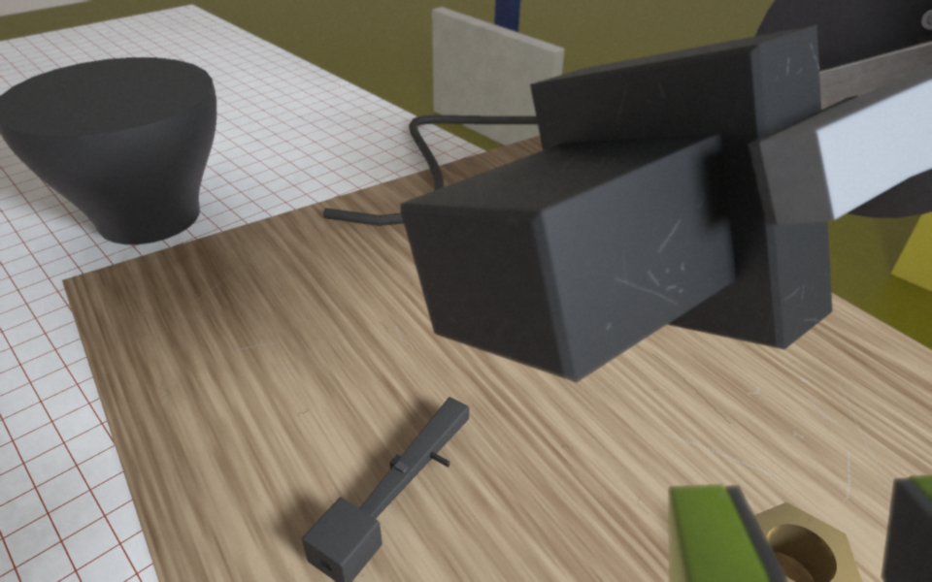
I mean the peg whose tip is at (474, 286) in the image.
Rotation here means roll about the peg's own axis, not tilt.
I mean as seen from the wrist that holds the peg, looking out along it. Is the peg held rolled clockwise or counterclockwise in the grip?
Counterclockwise
